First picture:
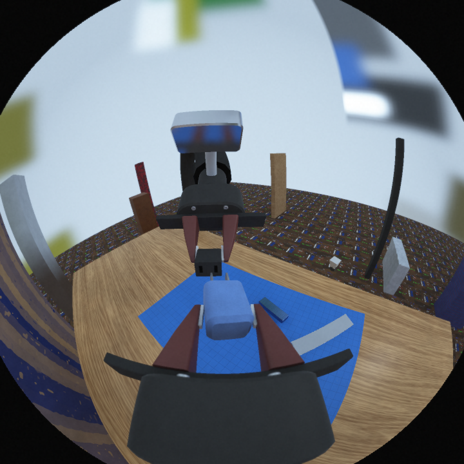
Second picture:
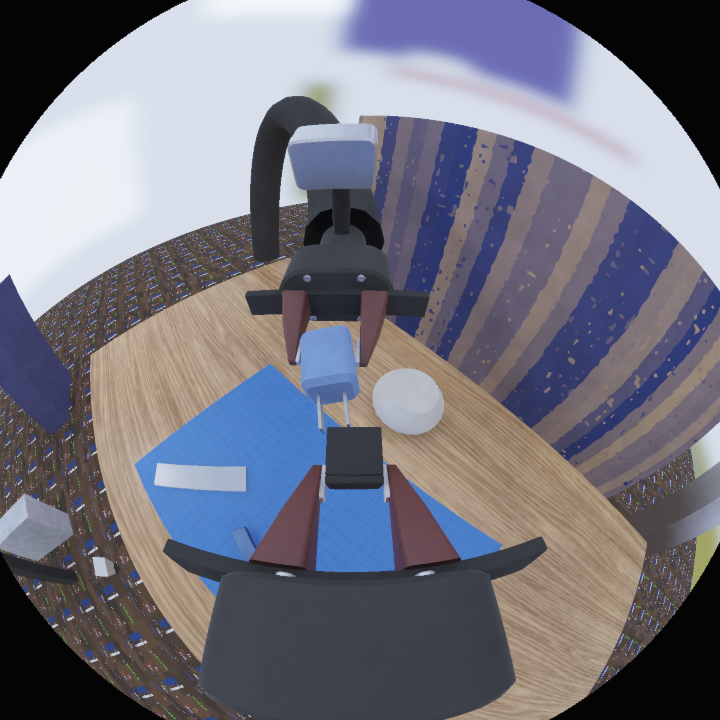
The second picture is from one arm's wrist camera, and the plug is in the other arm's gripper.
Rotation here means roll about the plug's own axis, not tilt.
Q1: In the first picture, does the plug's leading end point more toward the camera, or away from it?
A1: Away

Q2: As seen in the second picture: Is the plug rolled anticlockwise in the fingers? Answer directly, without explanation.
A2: Yes
